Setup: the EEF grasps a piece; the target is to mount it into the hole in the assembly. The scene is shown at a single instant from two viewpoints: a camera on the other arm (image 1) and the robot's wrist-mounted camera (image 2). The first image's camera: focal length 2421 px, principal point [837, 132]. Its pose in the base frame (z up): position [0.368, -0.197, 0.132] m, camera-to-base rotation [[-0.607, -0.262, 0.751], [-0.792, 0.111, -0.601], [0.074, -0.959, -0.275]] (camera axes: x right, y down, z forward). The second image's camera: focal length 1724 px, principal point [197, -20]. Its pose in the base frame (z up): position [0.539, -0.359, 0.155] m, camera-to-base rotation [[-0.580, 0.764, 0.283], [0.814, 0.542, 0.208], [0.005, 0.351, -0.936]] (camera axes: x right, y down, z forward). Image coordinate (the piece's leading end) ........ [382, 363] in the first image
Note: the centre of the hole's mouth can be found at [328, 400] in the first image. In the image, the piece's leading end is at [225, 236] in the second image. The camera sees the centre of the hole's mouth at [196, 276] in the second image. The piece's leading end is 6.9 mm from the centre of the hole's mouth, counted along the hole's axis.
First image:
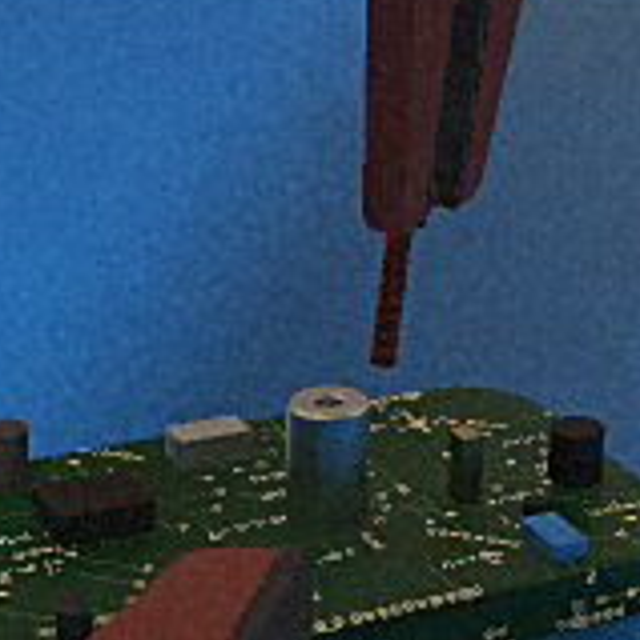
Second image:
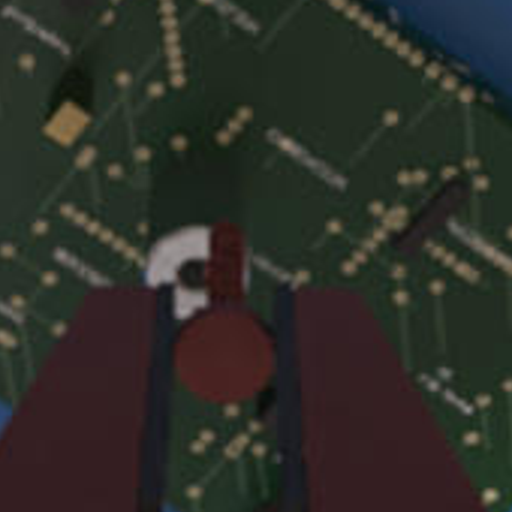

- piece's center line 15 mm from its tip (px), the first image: [398, 237]
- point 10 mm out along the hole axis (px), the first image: [330, 318]
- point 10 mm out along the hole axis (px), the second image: [197, 339]
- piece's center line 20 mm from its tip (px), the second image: [224, 350]
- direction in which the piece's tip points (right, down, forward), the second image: [0.02, -0.26, 0.96]
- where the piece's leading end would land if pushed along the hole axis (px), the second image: [224, 197]
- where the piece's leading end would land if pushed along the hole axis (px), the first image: [381, 420]
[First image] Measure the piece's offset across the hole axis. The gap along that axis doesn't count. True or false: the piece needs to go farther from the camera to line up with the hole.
True
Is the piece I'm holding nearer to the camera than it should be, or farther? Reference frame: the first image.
It's nearer than it should be.
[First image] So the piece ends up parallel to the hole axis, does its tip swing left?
no
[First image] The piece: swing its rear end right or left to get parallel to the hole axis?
left
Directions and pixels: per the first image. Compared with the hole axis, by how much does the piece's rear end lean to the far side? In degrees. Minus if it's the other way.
-1.1
